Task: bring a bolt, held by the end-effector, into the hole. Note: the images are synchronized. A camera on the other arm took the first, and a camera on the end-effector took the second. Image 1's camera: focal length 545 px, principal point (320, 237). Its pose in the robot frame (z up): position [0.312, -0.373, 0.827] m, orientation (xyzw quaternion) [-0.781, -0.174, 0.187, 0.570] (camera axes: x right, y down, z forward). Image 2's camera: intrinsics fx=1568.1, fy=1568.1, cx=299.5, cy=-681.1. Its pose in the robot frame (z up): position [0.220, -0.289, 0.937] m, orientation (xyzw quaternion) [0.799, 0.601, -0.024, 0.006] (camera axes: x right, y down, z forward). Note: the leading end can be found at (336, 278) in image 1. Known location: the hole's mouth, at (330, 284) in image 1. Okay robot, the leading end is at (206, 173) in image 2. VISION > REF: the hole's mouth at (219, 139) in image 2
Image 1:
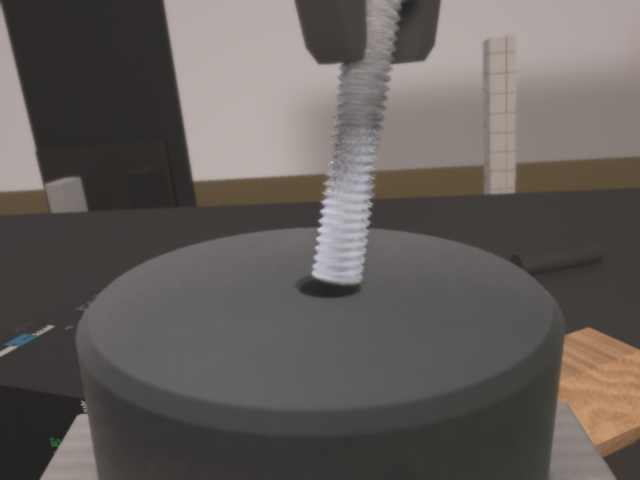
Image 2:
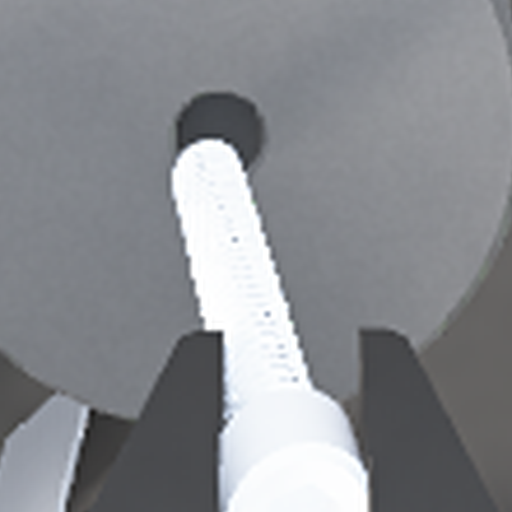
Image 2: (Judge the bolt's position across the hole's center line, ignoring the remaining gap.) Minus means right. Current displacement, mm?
0.8 mm
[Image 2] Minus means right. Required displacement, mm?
-0.8 mm
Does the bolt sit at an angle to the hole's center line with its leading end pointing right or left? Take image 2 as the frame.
left
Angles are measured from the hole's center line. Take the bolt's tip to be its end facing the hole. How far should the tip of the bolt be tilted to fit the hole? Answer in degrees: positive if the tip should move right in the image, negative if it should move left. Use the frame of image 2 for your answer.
+12°
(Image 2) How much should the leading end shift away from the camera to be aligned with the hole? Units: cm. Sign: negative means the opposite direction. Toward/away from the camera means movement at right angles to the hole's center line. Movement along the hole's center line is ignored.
-0.21
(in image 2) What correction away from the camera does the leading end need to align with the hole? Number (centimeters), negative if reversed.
-0.21
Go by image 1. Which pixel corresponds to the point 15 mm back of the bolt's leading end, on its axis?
(354, 148)
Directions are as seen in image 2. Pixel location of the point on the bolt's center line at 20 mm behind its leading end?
(249, 332)
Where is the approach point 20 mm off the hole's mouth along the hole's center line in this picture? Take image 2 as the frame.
(206, 292)
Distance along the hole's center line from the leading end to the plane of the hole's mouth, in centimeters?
0.16 cm
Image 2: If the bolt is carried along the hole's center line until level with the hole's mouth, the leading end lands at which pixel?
(207, 162)
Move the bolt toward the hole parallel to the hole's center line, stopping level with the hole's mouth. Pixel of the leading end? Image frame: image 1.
(336, 291)
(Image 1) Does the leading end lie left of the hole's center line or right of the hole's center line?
right
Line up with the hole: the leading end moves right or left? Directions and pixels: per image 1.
left
